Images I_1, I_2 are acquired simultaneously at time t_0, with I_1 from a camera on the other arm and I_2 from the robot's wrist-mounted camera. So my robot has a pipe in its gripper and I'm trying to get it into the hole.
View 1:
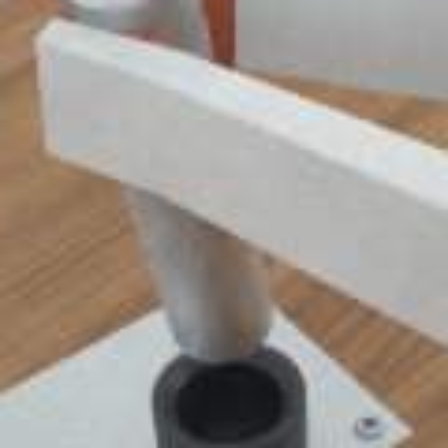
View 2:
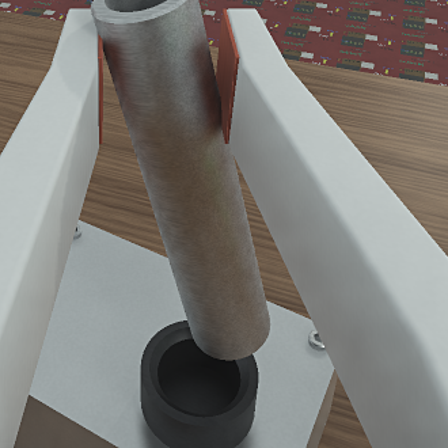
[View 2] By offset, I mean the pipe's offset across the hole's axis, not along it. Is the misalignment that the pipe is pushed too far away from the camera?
Yes

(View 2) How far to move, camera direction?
5 mm toward the camera.

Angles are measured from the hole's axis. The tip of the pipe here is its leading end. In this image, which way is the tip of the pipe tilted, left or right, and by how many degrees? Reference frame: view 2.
Right, 13 degrees

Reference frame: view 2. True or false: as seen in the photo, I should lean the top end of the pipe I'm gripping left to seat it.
False
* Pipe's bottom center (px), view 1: (222, 318)
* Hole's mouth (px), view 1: (229, 394)
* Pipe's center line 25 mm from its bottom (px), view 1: (197, 232)
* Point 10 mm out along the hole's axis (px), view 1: (225, 354)
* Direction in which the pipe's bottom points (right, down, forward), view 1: [0.07, 0.55, 0.84]
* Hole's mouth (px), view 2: (199, 369)
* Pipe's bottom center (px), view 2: (230, 324)
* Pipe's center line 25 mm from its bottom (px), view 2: (209, 246)
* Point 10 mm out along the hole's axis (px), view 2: (200, 340)
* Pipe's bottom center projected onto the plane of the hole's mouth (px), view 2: (227, 354)
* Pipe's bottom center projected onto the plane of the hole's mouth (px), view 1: (226, 361)

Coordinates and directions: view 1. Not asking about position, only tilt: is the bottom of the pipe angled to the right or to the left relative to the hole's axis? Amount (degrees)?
6° right

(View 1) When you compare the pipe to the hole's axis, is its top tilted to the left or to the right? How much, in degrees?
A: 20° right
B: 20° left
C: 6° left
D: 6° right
C

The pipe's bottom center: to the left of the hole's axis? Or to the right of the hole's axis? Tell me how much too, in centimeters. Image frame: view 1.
0.0 cm
